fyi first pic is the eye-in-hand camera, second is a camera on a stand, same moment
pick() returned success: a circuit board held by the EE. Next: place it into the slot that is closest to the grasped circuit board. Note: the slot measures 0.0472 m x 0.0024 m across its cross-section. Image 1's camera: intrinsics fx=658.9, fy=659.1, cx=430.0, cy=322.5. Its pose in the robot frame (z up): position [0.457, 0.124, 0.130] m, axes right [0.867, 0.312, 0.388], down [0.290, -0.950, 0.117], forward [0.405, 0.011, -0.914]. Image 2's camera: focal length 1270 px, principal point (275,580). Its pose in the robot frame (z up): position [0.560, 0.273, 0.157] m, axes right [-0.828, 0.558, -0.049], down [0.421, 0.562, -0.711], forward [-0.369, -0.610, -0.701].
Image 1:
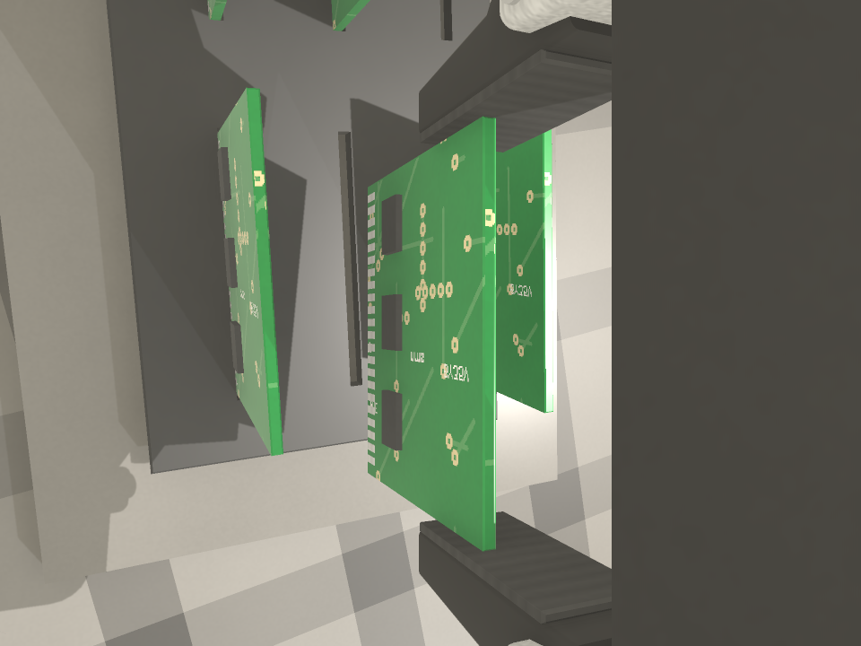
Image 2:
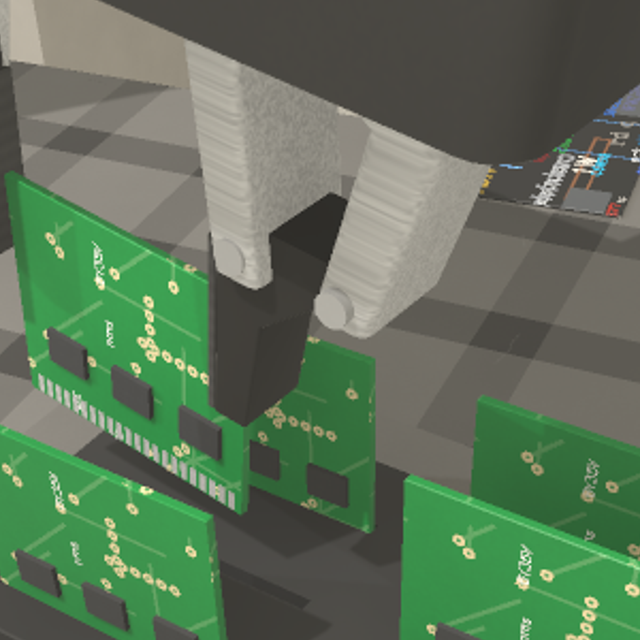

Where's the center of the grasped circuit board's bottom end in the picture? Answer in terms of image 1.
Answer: (371,330)
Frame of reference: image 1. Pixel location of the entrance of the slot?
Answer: (350,262)
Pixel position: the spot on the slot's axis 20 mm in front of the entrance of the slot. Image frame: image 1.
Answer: (385,266)
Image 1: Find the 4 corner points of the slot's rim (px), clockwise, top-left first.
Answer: (337,131), (350,131), (362,385), (350,386)
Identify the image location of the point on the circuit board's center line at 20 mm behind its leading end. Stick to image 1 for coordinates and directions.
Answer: (417,331)
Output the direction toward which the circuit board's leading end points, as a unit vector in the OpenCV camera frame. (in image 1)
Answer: [-0.39, 0.00, 0.92]
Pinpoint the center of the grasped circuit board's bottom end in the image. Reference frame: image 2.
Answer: (135,446)
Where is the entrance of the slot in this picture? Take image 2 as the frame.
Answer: (190,552)
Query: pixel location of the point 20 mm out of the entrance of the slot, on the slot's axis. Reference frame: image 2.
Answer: (177,460)
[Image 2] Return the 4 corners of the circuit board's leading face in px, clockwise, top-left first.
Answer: (34,387), (41,383), (245,509), (239,515)
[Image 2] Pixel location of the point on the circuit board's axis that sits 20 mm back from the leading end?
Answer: (130,349)
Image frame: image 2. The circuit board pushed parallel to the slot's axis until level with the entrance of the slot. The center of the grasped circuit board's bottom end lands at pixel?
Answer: (148,524)
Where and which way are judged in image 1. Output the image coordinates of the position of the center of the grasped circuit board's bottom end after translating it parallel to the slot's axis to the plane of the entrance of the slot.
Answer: (343,318)
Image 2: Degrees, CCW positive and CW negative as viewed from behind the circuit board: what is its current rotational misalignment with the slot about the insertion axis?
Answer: -5°
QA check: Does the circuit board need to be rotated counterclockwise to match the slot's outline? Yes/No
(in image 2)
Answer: Yes
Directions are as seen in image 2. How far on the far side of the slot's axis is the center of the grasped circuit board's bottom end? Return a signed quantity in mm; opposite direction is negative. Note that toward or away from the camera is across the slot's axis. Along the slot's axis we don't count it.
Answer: 8.5
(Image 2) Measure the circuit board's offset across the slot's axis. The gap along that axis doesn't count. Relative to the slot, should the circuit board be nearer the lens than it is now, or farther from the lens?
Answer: Nearer
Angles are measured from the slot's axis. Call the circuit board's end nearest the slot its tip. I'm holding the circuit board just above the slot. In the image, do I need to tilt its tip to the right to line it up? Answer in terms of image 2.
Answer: Yes
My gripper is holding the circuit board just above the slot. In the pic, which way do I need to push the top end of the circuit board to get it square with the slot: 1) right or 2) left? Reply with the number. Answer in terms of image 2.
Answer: 2
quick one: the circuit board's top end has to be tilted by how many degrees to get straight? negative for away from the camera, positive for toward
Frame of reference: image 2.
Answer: -5°
